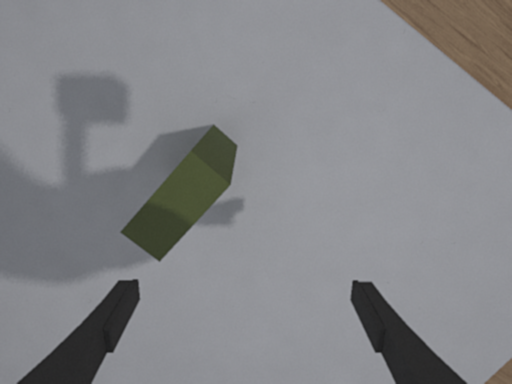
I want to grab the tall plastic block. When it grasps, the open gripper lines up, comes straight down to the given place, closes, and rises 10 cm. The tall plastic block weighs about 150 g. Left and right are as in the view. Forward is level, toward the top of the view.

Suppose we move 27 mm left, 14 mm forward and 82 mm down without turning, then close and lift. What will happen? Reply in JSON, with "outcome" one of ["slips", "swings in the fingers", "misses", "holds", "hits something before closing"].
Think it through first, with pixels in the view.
Open fingertips: (133, 195) and (272, 197)
Their height above the table: 77 mm
Way in: clear.
The fingers overlap it by 40 mm from their tips.
Width at the pads: 40 mm
Once gripped, the pads press on it about 10° from head-on.
Weight: about 150 g
Center of mass: (192, 178), 8 mm horizontally from the middle of where it's gripped
The pads can hold that.
Answer: {"outcome": "holds"}
